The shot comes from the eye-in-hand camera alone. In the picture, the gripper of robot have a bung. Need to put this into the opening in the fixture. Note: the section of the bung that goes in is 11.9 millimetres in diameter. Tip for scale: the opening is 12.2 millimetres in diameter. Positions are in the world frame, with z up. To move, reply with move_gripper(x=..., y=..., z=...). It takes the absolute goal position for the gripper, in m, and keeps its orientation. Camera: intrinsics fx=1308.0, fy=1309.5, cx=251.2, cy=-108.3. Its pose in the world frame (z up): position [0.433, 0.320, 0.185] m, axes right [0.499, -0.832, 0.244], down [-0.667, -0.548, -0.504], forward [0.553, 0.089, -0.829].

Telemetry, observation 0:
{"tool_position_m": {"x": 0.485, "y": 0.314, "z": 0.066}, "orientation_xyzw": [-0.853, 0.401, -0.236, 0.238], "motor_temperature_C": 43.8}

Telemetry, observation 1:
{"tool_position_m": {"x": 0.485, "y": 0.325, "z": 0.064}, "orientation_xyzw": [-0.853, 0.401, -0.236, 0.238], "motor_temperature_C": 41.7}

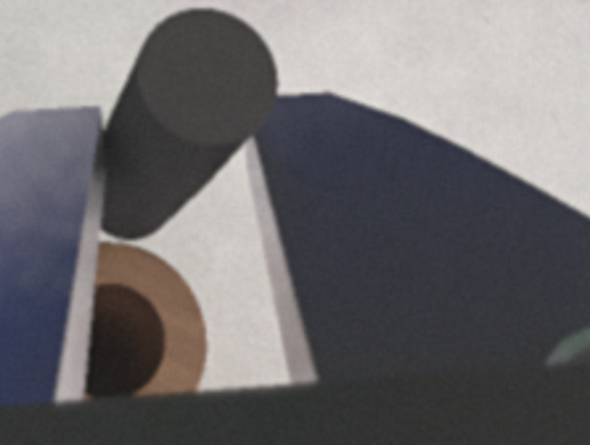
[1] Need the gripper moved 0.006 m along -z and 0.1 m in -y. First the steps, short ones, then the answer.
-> Now at {"x": 0.485, "y": 0.325, "z": 0.064}
Move by {"x": 0.000, "y": -0.100, "z": -0.006}
x: 0.485 + 0.000 = 0.485
y: 0.325 - 0.100 = 0.225
z: 0.064 - 0.006 = 0.058
So: move_gripper(x=0.485, y=0.225, z=0.058)
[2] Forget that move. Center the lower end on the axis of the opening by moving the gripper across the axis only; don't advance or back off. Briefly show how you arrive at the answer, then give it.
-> Now at {"x": 0.485, "y": 0.325, "z": 0.064}
Move by {"x": -0.012, "y": -0.007, "z": 0.000}
x: 0.485 - 0.012 = 0.473
y: 0.325 - 0.007 = 0.318
z: 0.064 + 0.000 = 0.064
So: move_gripper(x=0.473, y=0.318, z=0.064)
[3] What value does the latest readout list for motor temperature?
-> 41.7 C
